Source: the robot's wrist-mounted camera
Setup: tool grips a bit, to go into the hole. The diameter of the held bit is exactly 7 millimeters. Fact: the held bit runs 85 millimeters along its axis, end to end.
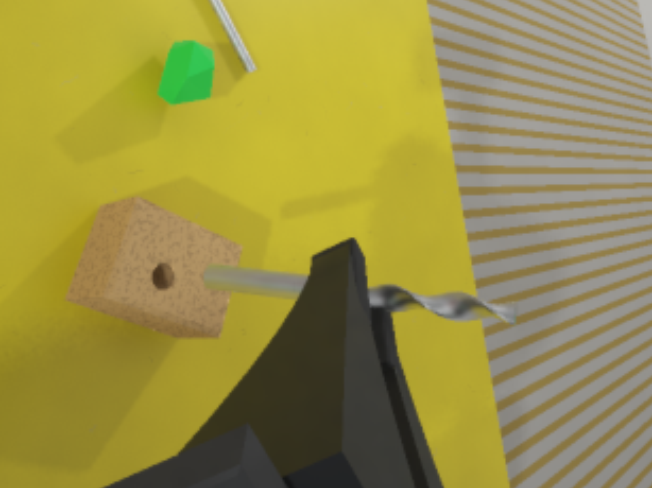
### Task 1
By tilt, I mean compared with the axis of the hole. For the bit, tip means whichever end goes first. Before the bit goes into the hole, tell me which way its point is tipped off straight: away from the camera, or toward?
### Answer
Toward
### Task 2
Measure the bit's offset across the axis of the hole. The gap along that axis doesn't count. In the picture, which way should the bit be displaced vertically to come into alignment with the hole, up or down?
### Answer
Up
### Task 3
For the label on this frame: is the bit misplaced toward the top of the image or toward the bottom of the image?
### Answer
Bottom
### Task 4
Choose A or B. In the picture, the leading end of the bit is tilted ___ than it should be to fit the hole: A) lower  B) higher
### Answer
B
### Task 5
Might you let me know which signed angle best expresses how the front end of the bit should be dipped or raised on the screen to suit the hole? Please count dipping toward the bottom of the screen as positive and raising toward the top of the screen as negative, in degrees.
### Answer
+11°
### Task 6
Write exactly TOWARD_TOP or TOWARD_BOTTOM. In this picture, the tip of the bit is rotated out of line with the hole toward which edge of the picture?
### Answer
TOWARD_TOP
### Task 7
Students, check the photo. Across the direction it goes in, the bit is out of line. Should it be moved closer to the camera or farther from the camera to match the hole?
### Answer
Farther
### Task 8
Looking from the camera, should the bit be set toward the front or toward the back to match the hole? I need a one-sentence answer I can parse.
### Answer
It should be set toward the back.
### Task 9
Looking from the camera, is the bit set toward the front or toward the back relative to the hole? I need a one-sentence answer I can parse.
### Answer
It is set toward the front.
